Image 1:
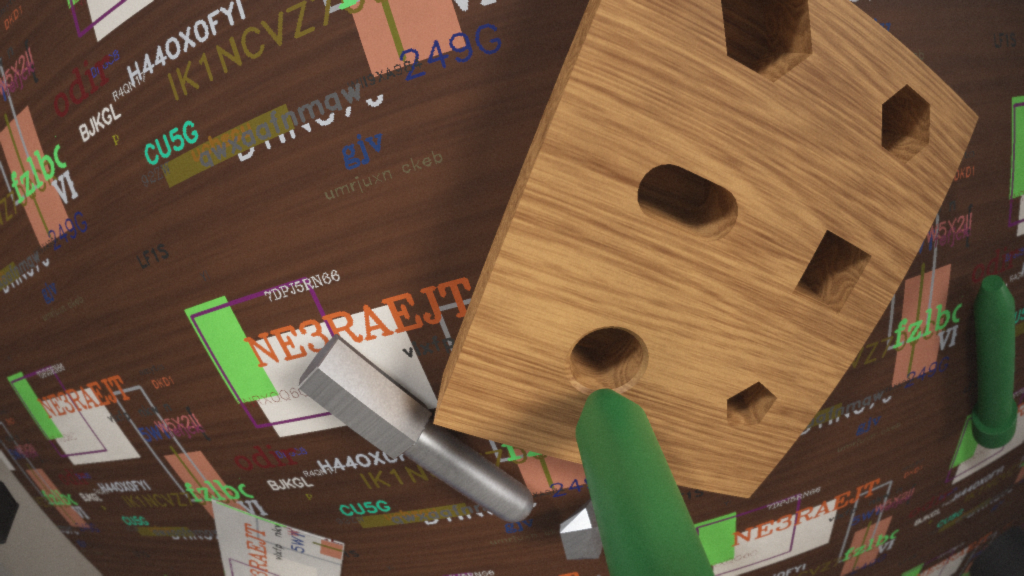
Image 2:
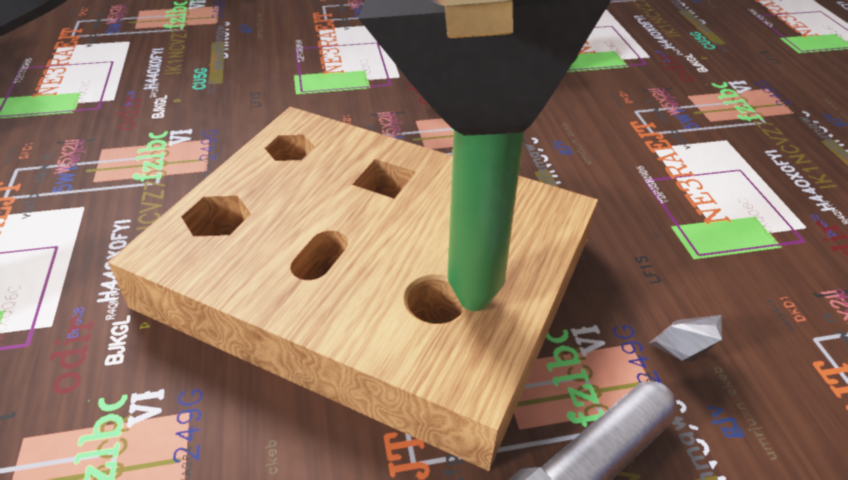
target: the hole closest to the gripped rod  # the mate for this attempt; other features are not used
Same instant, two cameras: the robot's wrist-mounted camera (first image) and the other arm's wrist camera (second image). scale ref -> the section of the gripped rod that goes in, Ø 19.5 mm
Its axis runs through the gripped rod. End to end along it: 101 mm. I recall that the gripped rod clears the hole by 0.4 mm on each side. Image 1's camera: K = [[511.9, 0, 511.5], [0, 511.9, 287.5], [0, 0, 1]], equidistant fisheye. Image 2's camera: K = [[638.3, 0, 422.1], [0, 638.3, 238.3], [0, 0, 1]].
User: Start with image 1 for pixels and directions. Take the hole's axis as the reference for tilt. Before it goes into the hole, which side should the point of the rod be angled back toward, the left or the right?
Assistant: It should be angled back toward the right.
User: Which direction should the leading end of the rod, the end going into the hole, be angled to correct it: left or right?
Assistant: right
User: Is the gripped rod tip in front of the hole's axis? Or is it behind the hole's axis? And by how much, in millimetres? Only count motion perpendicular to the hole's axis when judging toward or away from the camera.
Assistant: Behind, 12 mm
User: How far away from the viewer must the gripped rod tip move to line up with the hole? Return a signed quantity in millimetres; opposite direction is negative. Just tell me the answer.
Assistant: -12
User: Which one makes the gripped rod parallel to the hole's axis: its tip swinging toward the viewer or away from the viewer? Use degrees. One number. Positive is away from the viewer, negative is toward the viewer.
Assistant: -0.1
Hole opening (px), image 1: (607, 363)
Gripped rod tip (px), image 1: (602, 402)
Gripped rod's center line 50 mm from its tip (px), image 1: (650, 542)
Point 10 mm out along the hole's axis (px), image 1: (613, 385)
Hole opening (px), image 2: (436, 298)
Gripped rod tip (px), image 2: (474, 301)
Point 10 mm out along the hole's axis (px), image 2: (437, 279)
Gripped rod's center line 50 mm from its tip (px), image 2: (484, 182)
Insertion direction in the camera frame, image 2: [-0.02, 0.72, 0.69]
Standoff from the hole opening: 0 mm
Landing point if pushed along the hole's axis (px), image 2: (474, 301)
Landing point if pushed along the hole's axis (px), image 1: (602, 401)
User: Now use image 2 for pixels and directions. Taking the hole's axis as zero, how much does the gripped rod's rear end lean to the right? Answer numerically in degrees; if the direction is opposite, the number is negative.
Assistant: -1.3
